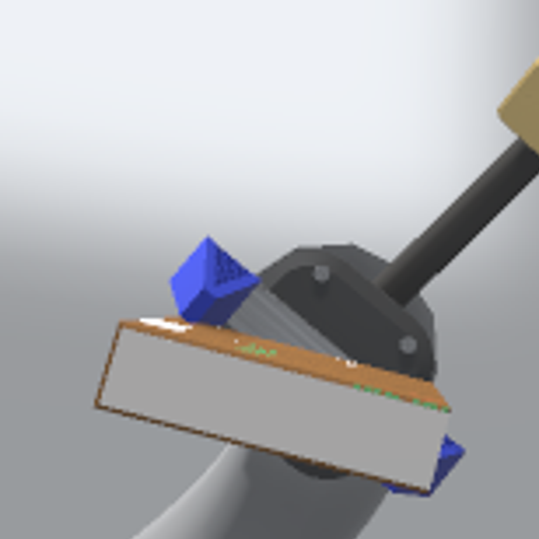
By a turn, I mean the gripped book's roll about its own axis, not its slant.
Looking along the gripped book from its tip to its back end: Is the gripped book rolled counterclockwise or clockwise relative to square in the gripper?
counterclockwise
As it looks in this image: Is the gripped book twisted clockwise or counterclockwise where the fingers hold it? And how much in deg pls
24 degrees counterclockwise
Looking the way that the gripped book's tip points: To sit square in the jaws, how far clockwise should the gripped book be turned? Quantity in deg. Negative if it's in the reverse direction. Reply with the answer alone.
-24
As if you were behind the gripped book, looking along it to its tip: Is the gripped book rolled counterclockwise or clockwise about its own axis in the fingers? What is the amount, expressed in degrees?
24 degrees clockwise
